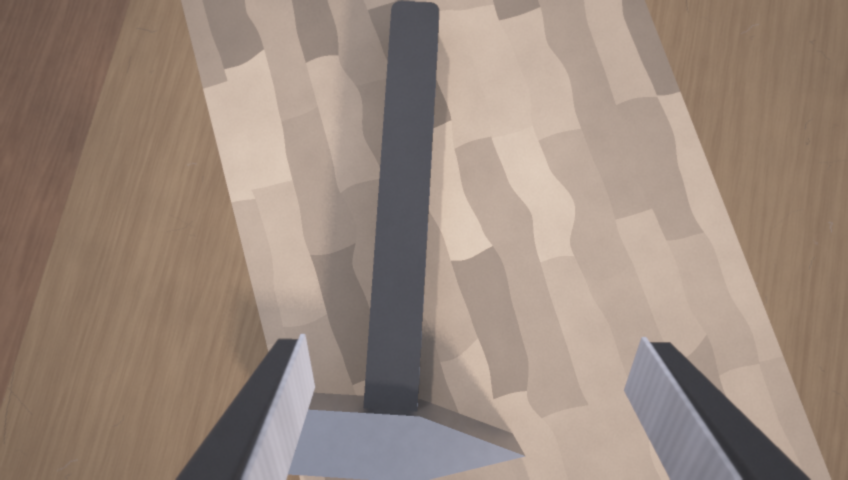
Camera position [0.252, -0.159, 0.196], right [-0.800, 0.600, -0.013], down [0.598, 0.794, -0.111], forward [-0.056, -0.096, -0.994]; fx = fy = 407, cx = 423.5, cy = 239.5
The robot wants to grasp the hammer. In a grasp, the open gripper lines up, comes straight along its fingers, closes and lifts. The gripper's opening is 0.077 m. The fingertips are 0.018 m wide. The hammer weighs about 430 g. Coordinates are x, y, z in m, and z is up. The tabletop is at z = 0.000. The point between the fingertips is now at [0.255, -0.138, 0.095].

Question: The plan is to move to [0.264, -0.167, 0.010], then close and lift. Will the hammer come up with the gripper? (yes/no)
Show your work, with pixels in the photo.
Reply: Open fingertips: [314, 285] and [483, 287]
Their height above the table: 0.010 m
Way in: clear.
The fingers overlap it by 0.017 m from their tips.
Width at the pads: 0.023 m
Once gripped, the pads press on it head-on.
Weight: about 430 g
Center of mass: [384, 407]
The pads can hold that.
Answer: yes

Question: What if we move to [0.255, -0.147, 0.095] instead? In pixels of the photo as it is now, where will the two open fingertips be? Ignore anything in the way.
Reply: [290, 332] and [609, 335]

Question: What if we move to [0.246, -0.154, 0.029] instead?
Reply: [355, 284] and [544, 286]

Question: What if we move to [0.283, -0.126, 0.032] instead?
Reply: [317, 401] and [516, 403]
